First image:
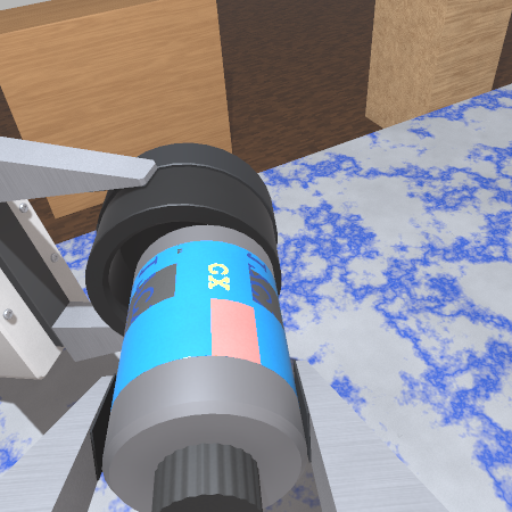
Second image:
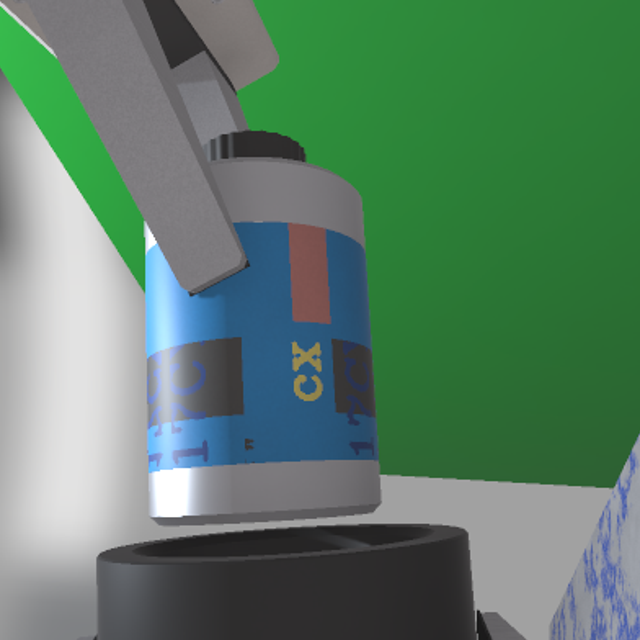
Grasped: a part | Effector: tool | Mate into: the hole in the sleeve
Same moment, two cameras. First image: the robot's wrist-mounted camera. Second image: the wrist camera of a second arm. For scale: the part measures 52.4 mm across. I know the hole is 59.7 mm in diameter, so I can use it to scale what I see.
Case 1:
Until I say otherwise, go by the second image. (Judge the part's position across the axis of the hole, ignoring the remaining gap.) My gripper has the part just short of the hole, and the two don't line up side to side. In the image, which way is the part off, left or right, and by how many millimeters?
Left, 3.8 mm
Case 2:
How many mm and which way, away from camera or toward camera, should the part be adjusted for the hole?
10.2 mm toward the camera.
